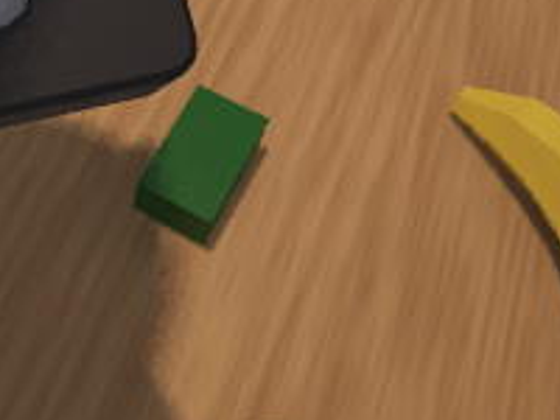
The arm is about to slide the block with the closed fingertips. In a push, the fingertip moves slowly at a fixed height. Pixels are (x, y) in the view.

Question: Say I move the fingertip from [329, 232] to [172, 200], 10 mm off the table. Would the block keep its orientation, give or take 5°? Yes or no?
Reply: No
